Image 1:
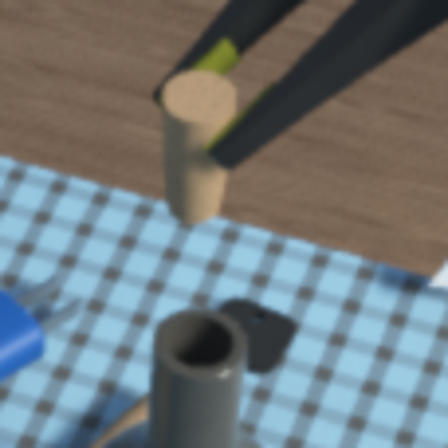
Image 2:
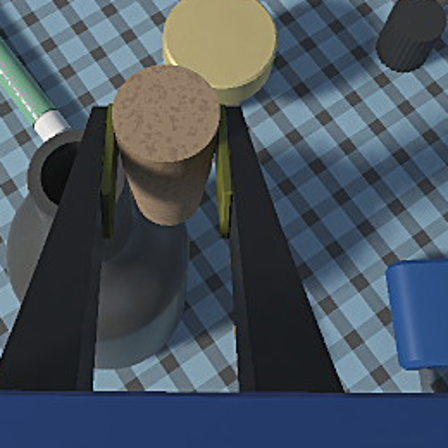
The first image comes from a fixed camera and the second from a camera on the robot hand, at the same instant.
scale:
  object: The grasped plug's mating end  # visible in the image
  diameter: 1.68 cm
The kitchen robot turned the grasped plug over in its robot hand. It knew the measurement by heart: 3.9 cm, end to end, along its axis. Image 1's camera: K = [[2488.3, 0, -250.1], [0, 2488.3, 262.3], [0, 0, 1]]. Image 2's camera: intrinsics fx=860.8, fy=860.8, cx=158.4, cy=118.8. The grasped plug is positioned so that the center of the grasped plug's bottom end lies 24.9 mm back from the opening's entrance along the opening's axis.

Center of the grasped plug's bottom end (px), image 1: [193, 203]
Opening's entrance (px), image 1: [199, 341]
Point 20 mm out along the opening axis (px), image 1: [204, 290]
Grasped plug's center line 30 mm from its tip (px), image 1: [198, 123]
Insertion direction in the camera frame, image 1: [0.08, 0.67, 0.74]
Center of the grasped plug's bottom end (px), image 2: [168, 193]
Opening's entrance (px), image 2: [76, 175]
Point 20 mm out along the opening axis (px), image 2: [68, 144]
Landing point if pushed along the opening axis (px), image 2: [168, 227]
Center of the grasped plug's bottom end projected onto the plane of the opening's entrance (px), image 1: [187, 268]
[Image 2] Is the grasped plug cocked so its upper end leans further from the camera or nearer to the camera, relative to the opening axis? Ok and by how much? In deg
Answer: Further, 2 degrees
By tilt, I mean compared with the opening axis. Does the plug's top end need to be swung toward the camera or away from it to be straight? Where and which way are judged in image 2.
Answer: The top end needs to be swung toward the camera.
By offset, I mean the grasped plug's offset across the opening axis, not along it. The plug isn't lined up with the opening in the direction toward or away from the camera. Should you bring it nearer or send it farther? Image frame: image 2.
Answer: Farther
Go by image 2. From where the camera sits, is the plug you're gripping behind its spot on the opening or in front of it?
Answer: In front
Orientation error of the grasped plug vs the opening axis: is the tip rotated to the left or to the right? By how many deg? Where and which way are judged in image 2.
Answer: Right, 1 degree
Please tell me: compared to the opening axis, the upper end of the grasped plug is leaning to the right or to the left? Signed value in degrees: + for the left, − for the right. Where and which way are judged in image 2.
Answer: 1
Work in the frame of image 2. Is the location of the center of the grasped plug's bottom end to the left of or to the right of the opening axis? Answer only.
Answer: Right
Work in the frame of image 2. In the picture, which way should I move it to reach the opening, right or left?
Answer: left
